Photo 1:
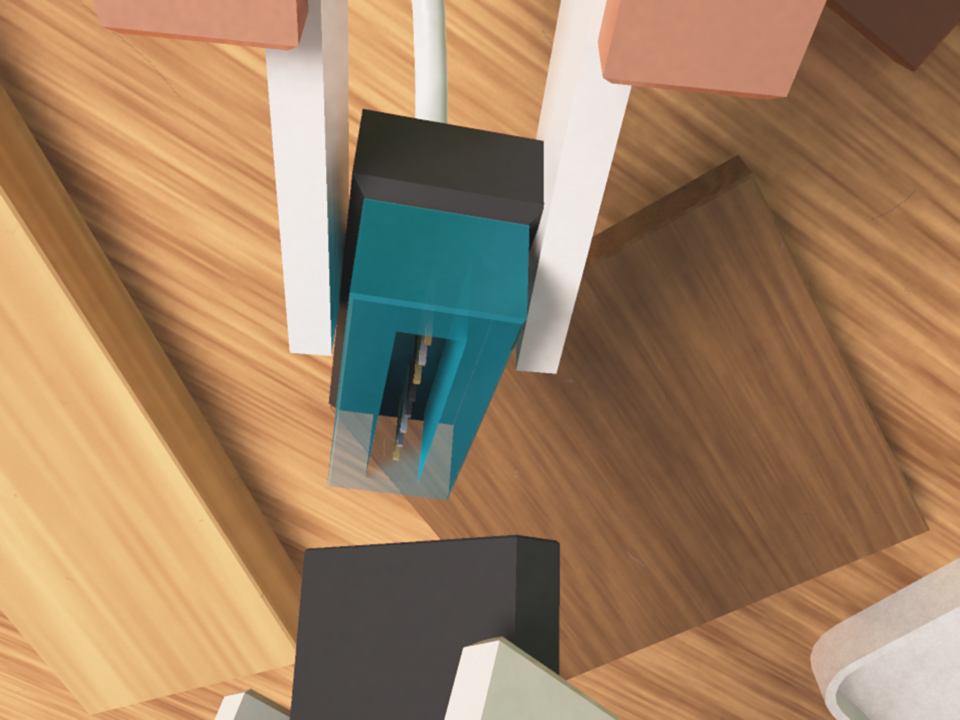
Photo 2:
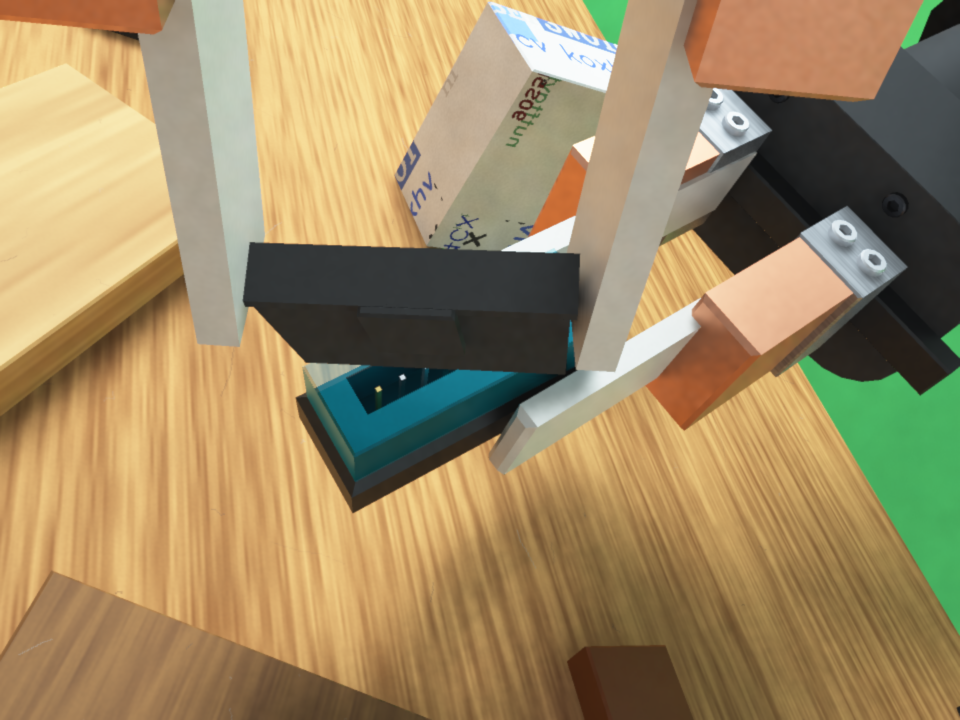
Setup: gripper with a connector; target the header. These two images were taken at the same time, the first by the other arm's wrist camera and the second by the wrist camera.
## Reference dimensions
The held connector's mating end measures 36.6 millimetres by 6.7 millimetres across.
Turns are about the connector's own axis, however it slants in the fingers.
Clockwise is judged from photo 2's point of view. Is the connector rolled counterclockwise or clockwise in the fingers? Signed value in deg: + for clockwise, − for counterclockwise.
1

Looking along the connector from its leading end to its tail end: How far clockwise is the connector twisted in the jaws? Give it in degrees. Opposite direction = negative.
-1

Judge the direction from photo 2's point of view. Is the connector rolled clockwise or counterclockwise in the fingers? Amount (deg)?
clockwise, 1°

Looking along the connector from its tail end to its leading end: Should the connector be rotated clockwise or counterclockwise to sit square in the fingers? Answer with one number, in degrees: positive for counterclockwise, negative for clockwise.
1
